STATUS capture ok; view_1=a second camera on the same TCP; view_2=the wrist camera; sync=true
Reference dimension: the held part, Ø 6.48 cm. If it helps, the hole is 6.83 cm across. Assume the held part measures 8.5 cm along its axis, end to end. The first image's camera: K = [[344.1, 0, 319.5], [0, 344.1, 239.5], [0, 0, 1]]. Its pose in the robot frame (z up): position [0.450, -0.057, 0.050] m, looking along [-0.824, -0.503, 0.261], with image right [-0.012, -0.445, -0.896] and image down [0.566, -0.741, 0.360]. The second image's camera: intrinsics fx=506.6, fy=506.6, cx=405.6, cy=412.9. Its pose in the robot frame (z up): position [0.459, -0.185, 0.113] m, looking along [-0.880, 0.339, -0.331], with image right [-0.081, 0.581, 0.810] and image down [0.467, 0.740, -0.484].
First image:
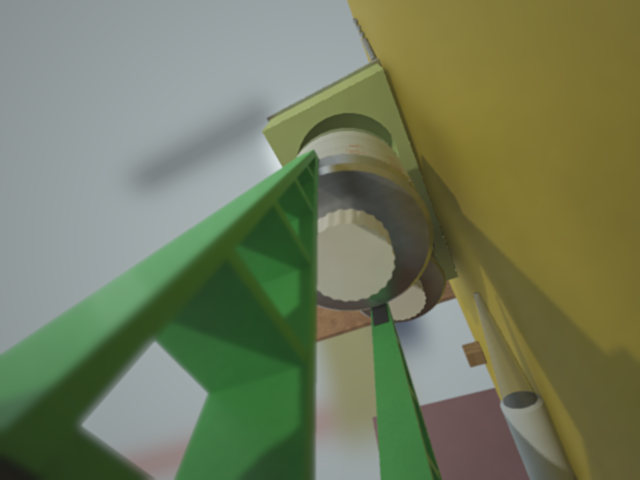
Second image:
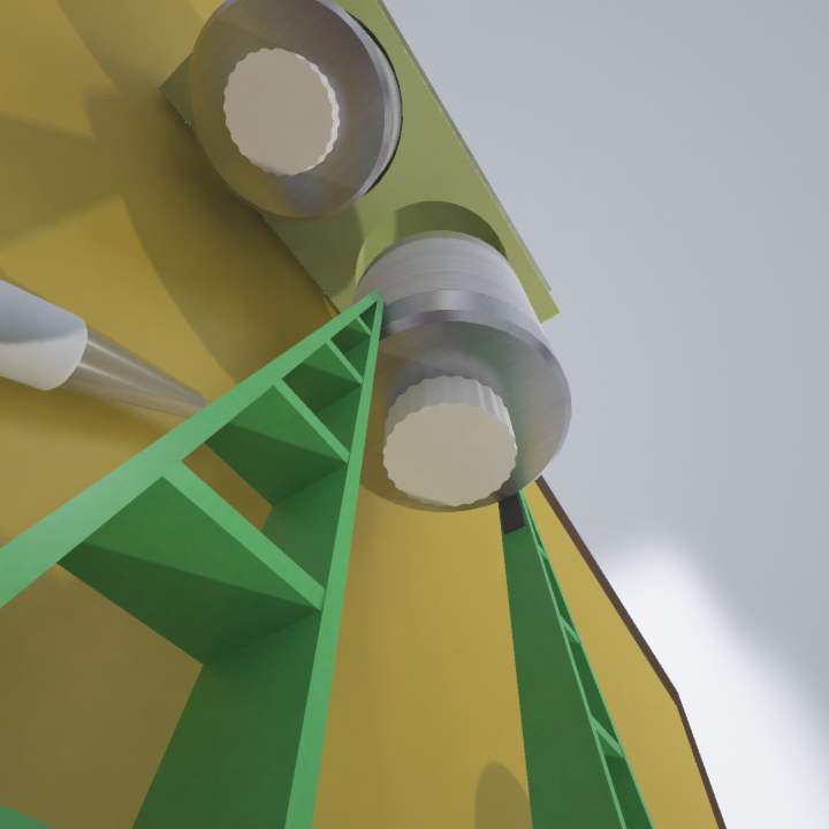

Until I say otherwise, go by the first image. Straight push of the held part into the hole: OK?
Not yet. Tilt the held part's tail end 3 degrees to the far side, pivoting on its leading end. Move the held part 1.6 mm right and 1.8 mm to the far side. Then push it straight in.
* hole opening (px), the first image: (347, 166)
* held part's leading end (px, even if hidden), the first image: (346, 186)
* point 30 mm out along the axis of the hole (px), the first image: (348, 183)
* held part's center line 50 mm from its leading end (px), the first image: (347, 222)
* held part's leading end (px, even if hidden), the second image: (437, 316)
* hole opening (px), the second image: (431, 283)
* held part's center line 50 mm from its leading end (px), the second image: (443, 384)
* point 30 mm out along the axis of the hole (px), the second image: (432, 305)
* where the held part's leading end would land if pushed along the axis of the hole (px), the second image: (436, 286)
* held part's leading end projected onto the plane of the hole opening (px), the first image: (344, 163)

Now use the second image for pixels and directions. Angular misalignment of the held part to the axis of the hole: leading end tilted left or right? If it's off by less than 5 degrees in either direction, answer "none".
none
